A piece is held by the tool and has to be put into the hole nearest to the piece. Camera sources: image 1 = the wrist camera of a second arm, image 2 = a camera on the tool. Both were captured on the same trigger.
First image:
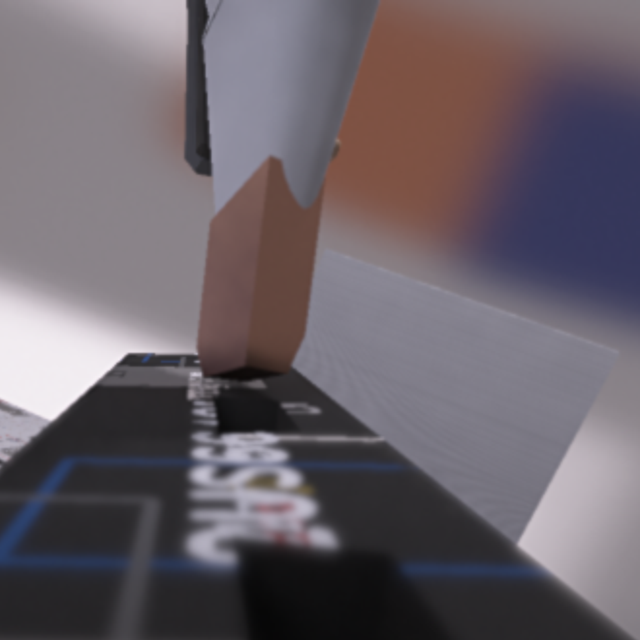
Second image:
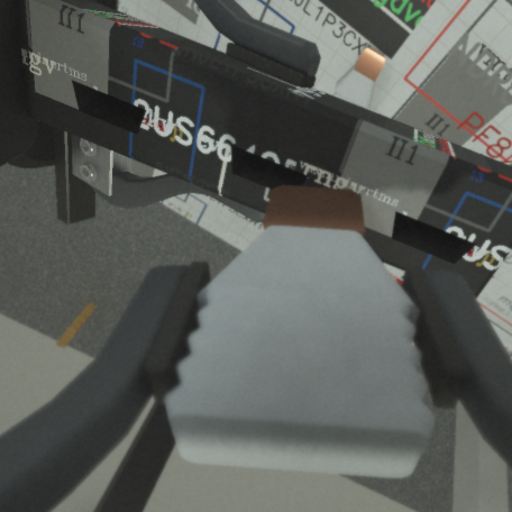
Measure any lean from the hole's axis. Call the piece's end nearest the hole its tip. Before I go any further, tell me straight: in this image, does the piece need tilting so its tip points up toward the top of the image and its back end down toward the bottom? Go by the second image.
No
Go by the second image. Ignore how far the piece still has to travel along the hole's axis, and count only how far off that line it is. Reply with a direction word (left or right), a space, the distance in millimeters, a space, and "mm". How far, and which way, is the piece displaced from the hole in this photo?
right 11.1 mm
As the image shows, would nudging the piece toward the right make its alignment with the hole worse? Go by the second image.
Yes
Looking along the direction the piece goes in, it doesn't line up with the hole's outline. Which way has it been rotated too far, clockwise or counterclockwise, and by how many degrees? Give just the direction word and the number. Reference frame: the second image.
counterclockwise 14
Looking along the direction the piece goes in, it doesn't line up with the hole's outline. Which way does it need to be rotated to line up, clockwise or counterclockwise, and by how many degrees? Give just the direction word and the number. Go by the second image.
clockwise 14
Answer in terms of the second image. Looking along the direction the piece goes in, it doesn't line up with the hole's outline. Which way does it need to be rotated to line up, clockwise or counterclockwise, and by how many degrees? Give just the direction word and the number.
clockwise 14
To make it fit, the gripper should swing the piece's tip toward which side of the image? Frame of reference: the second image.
Right
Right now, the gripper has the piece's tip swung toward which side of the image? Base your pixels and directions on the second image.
Left
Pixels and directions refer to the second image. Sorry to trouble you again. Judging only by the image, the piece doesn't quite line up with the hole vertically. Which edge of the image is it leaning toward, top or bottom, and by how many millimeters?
Bottom, 3.8 mm
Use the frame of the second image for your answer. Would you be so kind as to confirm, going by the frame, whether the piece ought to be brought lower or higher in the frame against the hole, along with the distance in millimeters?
Higher, 3.8 mm
